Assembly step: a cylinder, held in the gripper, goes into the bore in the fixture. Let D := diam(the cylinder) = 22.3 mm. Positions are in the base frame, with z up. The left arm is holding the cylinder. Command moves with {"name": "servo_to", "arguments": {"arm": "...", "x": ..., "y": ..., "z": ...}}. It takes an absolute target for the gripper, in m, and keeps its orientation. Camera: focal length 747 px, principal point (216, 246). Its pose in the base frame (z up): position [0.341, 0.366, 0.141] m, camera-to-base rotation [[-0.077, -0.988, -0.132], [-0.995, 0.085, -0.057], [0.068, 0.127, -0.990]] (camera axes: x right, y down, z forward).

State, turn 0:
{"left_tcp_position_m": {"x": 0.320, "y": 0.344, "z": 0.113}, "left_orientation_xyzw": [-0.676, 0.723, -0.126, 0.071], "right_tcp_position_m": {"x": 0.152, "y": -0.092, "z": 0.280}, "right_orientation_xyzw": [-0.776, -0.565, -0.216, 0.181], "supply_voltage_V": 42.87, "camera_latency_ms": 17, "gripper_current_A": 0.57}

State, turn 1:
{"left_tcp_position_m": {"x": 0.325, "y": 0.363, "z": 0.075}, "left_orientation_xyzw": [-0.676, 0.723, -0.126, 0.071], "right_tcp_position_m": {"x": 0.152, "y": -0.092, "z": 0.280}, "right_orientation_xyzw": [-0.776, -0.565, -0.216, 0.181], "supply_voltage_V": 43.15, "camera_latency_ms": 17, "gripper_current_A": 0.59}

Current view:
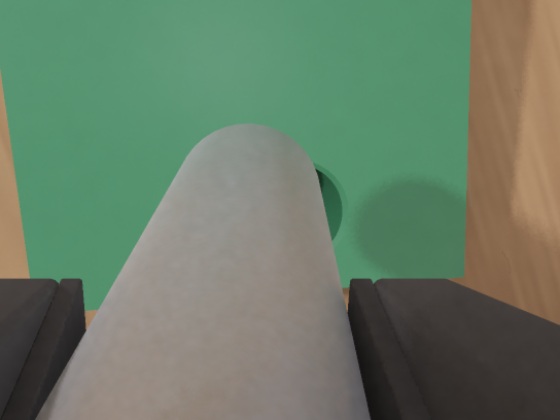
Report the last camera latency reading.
17 ms
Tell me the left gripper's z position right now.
0.075
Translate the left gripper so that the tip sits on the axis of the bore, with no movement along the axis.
{"name": "servo_to", "arguments": {"arm": "left", "x": 0.309, "y": 0.348, "z": 0.073}}
